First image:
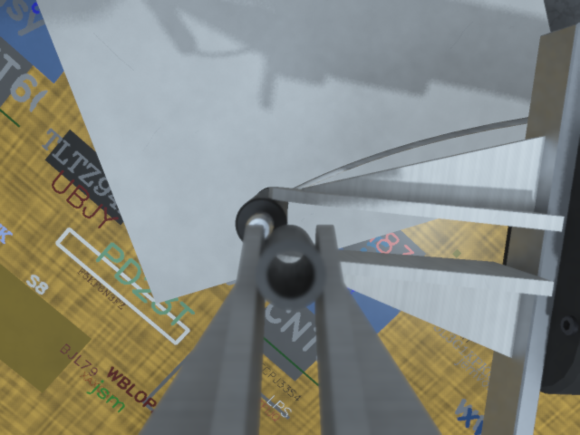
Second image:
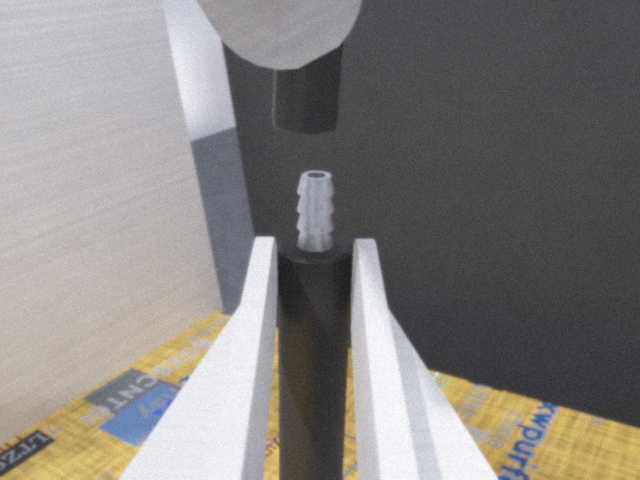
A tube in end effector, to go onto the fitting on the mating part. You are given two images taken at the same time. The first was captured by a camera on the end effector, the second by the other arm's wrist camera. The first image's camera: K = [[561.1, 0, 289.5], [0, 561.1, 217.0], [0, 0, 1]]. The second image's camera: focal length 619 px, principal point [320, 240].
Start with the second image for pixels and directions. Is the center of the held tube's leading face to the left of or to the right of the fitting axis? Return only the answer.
left
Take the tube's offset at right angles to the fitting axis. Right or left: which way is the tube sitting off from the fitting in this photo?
left
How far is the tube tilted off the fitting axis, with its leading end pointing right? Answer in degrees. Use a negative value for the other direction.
-2.7
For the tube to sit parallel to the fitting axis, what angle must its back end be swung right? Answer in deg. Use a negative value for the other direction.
-2.7
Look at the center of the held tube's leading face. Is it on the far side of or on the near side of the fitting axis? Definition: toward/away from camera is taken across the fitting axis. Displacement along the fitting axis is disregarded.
near side
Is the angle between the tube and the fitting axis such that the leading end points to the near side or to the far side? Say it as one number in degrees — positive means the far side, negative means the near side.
-0.1
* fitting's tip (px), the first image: [258, 229]
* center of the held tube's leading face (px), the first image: [289, 247]
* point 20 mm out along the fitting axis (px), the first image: [252, 240]
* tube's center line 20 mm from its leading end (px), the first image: [290, 257]
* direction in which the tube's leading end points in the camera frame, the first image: [-0.01, -0.04, 1.00]
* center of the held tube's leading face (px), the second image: [304, 127]
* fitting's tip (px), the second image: [316, 175]
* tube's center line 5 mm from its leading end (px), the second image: [306, 92]
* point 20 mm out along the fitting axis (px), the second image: [318, 46]
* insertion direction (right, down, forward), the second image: [-0.02, 0.92, 0.39]
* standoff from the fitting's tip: 9.4 mm
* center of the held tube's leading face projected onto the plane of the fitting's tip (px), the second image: [303, 188]
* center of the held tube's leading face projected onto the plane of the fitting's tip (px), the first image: [289, 241]
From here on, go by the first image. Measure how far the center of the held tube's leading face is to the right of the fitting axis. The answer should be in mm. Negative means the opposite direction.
6.8
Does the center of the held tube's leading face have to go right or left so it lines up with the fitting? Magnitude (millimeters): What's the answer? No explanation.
left, 6.8 mm
